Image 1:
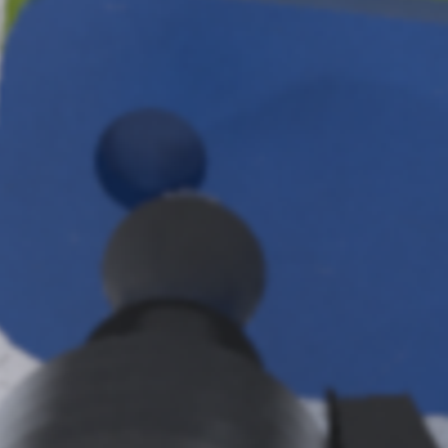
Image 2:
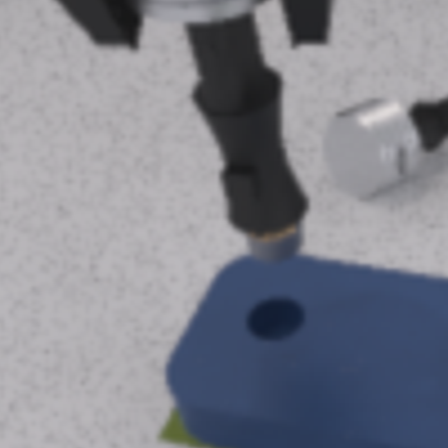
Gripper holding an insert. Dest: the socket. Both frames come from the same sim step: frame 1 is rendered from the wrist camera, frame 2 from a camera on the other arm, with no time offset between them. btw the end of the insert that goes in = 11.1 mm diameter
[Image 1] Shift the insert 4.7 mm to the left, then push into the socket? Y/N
Yes. It's already straight, so go ahead.
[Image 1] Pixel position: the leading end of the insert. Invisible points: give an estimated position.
(187, 242)
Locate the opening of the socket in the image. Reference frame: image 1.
(150, 162)
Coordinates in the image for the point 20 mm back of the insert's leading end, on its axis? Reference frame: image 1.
(177, 324)
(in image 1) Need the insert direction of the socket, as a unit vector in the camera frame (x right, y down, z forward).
[0.05, -0.26, 0.96]
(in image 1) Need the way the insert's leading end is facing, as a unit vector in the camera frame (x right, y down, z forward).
[0.08, -0.24, 0.97]
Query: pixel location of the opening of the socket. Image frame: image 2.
(275, 318)
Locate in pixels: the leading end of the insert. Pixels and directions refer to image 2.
(276, 243)
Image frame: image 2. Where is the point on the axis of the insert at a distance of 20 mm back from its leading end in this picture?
(254, 154)
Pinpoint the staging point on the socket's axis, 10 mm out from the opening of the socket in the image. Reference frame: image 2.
(266, 283)
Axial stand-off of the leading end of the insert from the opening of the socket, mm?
21.5 mm
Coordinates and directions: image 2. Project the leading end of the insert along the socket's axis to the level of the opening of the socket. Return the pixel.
(295, 323)
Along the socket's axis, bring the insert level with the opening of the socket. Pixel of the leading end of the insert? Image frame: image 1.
(192, 169)
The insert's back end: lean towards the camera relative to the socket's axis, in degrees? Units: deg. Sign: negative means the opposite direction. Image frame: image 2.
-2
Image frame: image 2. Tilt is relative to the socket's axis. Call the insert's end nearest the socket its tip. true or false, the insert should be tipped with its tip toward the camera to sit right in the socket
false
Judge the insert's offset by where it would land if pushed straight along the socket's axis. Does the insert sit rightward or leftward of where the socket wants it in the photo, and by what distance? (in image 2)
Rightward, 3.9 mm
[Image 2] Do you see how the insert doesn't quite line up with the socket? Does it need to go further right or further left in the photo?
It needs to go further left.
